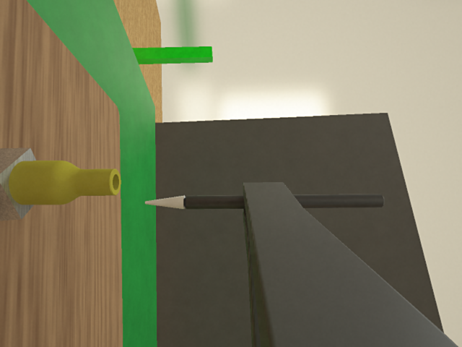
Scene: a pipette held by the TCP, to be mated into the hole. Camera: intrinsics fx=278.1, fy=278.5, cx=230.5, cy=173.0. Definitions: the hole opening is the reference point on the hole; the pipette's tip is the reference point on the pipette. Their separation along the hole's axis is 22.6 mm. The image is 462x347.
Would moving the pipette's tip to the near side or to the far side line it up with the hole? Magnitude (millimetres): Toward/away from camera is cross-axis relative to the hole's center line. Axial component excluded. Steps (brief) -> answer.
Tip at (145,202), hole at (115,182)
Gap along the axis ≈ 22.6 mm
Pushed straight in, it lands at (87,203)
Its miss has a component of 27.7 px to the near side
Scale that way ≈ 1.02 px/mm
Offset = 27.7 / 1.02 = 27.2 mm
Answer: far side, 27.2 mm
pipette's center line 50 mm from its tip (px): (273,201)
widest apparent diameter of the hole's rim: 16 px
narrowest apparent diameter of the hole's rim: 7 px
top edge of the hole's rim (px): (116,174)
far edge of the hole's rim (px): (119,182)
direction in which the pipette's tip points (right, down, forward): [-1.00, 0.01, -0.01]
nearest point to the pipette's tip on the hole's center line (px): (162,181)
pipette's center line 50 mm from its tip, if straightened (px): (273,201)
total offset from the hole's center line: 28.5 mm
